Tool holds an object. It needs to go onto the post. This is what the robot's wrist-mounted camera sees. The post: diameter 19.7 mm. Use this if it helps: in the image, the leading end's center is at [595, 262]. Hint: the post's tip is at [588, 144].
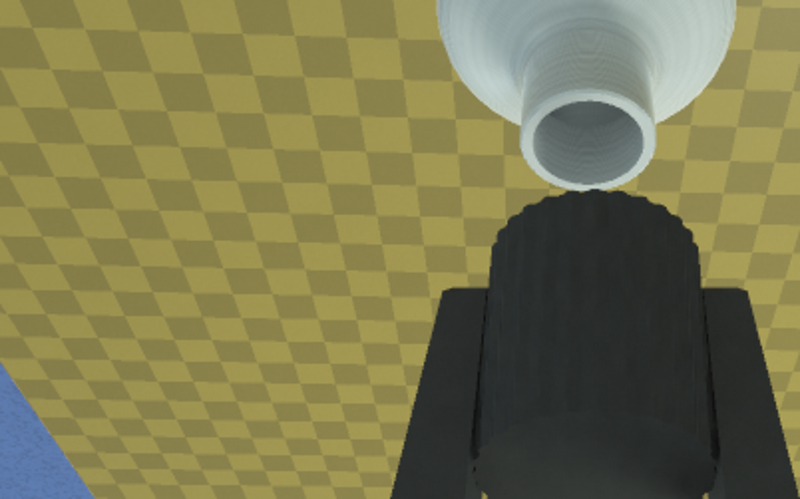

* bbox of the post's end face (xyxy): [520, 90, 656, 192]
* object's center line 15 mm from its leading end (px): [595, 361]
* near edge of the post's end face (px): [587, 90]
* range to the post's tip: 14.4 cm

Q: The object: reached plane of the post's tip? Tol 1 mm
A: no
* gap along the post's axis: 26 mm
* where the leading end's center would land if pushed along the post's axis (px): [592, 121]

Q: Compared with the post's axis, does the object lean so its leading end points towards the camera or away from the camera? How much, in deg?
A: 1° towards

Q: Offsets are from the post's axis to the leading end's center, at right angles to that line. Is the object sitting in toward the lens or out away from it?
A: in

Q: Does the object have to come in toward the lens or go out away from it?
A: out
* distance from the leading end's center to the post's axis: 4 mm
